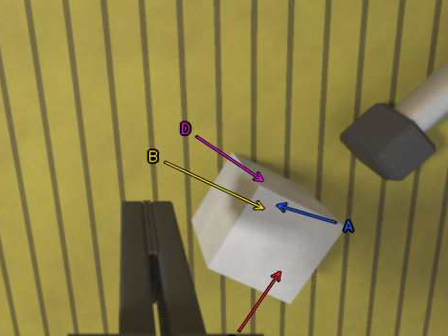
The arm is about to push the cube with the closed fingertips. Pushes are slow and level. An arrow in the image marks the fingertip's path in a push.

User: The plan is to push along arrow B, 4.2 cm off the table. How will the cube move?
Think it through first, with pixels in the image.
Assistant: The push goes from (165, 162) to (263, 208).
In the image, it goes mostly right.
The center of mass is at (259, 223). Projected to the push's height, it's at (265, 232).
The push's line passes above the center of mass.
Pushing right, above the center of mass, turns it clockwise.
Answer: It slides, and turns clockwise by about 20° (seen from above).
